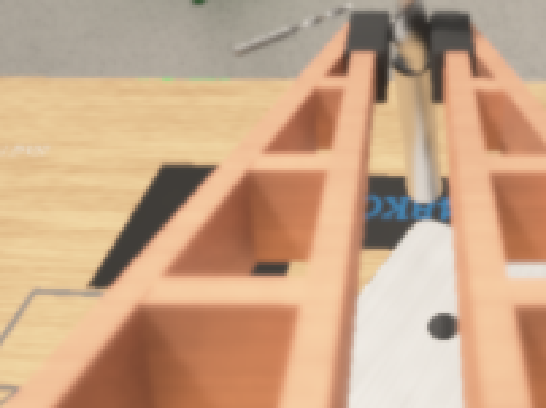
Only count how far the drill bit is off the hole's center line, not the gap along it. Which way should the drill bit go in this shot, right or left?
It should go right.
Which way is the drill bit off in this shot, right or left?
It's off to the left.
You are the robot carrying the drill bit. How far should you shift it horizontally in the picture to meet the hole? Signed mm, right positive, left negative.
+1.8 mm
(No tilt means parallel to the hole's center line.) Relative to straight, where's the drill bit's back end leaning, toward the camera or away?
It's leaning toward the camera.
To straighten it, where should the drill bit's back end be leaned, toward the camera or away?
It should be leaned away from the camera.
